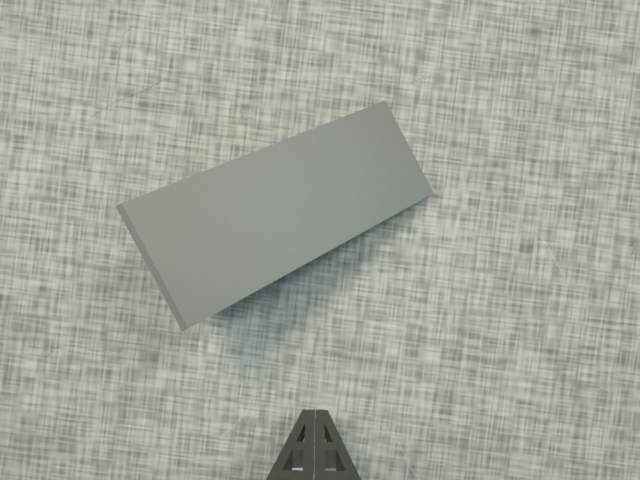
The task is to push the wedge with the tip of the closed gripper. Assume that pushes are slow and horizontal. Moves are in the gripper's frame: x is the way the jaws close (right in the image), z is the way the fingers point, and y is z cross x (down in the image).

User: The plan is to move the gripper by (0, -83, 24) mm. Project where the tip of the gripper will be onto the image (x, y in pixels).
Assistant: (319, 185)

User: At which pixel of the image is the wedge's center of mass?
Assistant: (266, 218)

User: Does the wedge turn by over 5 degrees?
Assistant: Yes
